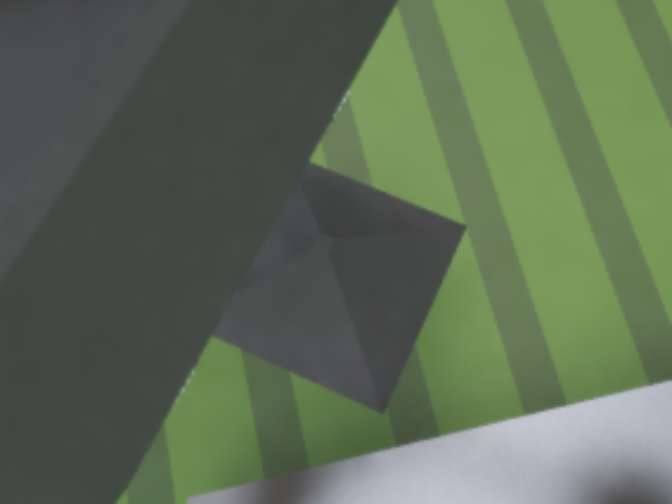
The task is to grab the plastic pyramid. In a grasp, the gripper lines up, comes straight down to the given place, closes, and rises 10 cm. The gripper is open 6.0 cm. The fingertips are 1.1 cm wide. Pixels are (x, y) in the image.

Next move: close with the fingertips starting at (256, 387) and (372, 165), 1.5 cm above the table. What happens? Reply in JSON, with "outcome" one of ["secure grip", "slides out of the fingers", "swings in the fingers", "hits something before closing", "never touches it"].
{"outcome": "slides out of the fingers"}
